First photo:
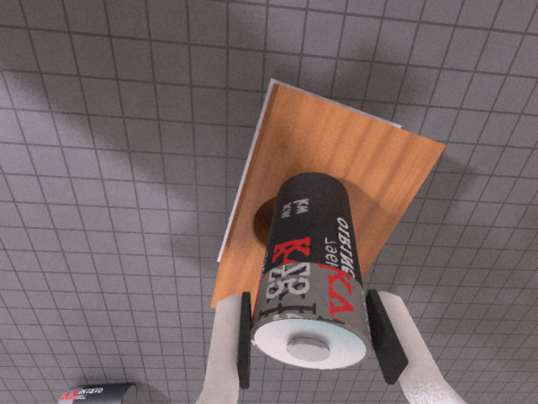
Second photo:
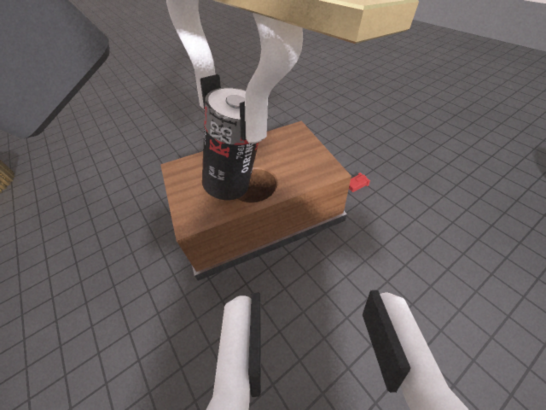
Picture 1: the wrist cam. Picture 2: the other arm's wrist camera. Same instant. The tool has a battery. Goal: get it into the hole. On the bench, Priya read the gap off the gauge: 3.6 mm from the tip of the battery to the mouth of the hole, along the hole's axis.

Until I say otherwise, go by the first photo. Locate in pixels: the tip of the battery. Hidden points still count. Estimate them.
[311, 201]
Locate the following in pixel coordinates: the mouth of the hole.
[285, 226]
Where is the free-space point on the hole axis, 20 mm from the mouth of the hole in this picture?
[291, 258]
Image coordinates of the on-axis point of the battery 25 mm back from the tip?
[310, 254]
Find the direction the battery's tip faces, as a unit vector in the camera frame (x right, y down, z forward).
[0.15, -0.62, 0.77]
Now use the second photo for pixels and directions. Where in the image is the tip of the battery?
[225, 182]
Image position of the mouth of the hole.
[253, 184]
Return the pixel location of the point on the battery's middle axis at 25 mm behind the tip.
[230, 148]
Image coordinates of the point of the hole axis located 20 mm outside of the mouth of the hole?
[248, 157]
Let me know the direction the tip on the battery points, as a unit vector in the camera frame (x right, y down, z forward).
[-0.22, 0.64, 0.73]
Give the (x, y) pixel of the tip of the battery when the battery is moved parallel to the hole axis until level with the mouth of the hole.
[226, 187]
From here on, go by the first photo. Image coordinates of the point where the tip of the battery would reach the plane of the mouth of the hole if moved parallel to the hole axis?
[310, 197]
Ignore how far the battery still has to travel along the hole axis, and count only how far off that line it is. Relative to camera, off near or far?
Near
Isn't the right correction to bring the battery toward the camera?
No
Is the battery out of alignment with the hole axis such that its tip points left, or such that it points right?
Right
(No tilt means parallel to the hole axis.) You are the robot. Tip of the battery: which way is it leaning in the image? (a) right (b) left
a
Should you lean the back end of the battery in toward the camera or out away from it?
toward
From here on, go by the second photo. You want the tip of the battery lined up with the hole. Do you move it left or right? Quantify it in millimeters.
15 mm right
